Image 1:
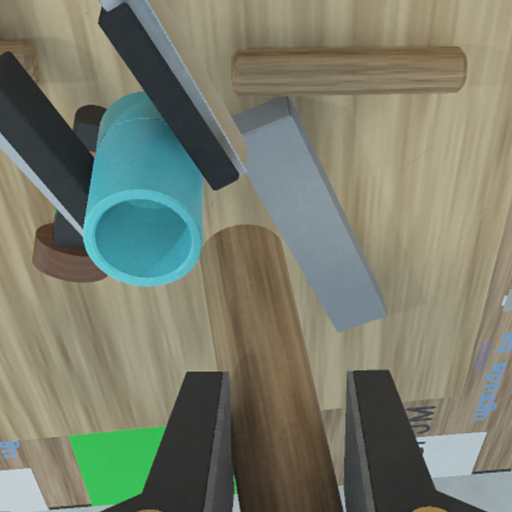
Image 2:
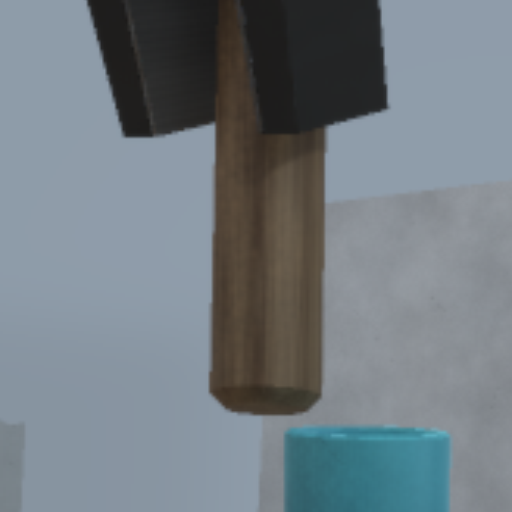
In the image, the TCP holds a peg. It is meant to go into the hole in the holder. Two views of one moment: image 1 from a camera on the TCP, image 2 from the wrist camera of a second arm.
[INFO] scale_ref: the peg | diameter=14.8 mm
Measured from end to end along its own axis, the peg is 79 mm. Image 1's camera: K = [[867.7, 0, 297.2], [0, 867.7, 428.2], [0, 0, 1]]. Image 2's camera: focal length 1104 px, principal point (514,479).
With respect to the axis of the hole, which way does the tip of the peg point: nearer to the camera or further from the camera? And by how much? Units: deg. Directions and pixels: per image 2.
nearer, 11°
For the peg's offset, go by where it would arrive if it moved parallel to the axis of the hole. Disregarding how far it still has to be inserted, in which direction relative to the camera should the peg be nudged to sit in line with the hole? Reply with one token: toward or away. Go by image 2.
toward
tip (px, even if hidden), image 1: (240,247)
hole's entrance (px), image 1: (143,241)
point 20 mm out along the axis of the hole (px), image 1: (137,317)
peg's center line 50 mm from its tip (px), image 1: (288,494)
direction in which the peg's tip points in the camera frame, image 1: [-0.18, -0.84, 0.52]
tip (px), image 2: (266,409)
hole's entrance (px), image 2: (368,430)
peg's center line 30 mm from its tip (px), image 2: (270,192)
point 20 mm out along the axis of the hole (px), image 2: (370,271)
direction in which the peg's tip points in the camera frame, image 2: [0.00, 1.00, -0.09]
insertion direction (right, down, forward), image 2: [-0.03, 0.99, 0.10]
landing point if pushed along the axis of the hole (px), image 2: (266,424)
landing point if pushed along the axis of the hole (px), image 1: (239,240)
